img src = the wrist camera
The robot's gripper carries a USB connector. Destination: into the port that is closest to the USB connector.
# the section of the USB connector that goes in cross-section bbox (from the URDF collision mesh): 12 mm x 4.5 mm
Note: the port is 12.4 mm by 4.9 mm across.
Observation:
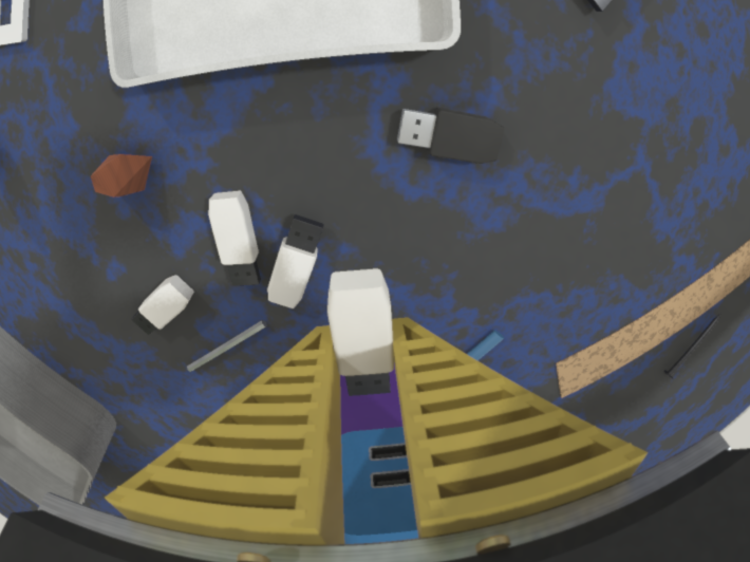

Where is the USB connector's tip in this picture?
[369, 389]
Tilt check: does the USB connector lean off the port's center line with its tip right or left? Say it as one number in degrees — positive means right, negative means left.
-1
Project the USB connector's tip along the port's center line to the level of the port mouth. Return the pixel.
[379, 453]
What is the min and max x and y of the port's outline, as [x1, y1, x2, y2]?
[370, 444, 407, 459]
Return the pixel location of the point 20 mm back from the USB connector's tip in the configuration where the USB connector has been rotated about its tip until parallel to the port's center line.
[362, 340]
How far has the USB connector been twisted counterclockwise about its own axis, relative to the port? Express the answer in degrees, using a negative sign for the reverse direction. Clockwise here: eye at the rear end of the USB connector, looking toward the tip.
0
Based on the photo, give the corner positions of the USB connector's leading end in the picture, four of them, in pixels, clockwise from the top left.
[348, 385], [389, 381], [390, 393], [348, 396]
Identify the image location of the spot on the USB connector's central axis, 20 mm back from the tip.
[363, 341]
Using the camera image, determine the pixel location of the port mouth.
[388, 452]
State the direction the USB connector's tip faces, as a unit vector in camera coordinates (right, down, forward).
[0.07, 0.93, 0.35]
